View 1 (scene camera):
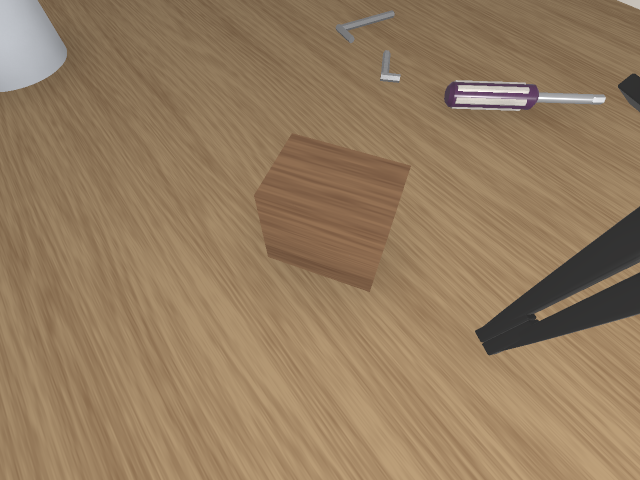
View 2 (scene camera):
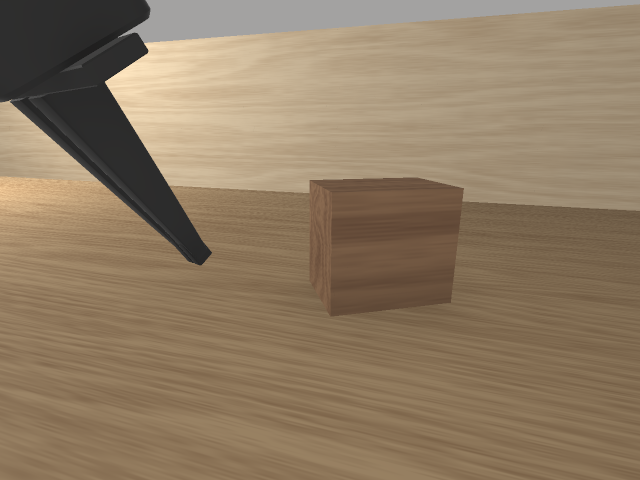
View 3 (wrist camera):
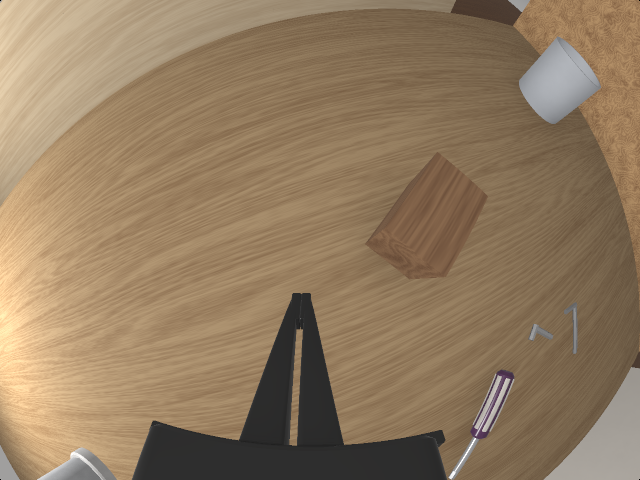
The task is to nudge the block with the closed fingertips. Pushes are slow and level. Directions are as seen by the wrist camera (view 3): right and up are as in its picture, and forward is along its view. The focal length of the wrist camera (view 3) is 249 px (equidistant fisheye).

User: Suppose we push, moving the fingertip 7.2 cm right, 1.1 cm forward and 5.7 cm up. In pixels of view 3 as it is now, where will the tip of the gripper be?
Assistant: (400, 216)

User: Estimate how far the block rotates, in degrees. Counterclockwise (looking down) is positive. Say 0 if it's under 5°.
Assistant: -23

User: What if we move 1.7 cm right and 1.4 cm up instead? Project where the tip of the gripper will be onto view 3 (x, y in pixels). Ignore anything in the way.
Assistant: (326, 279)

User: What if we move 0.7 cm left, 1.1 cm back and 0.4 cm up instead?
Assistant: (290, 296)

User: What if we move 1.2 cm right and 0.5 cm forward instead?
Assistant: (319, 296)

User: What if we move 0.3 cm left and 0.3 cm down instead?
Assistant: (297, 303)

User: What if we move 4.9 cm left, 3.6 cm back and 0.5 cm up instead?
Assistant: (212, 302)

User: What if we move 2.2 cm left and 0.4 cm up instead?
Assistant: (269, 291)
